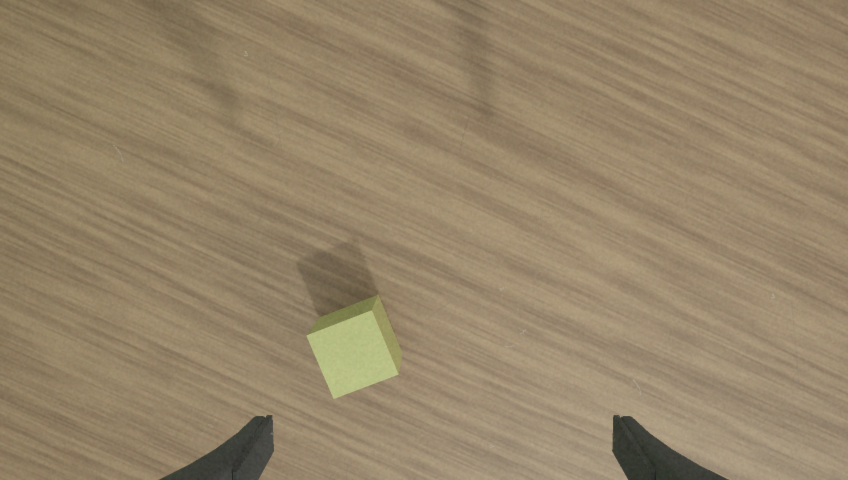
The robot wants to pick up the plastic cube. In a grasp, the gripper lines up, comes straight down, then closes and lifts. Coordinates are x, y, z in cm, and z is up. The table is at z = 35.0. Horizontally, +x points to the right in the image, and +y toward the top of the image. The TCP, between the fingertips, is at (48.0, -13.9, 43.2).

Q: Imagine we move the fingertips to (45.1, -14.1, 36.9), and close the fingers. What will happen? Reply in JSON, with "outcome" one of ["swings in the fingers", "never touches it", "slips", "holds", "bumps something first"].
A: {"outcome": "holds"}

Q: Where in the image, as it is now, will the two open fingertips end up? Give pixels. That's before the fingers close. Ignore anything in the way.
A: (231, 354) and (469, 353)

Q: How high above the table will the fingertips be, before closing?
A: 1.9 cm

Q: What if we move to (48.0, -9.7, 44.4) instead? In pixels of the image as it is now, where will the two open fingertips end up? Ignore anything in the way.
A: (251, 255) and (637, 253)
